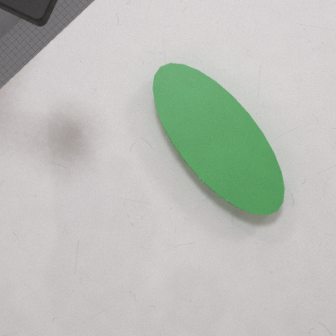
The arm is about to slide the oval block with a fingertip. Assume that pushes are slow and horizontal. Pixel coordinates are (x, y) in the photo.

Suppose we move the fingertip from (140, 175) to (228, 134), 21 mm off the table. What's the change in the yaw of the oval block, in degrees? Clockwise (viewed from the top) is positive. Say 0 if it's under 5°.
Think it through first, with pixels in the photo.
In the photo, it goes mostly right.
The center of mass is at (217, 139).
The push's line passes through the center of mass.
Pushing right, through the center of mass, slides it with almost no turn.
Answer: 0
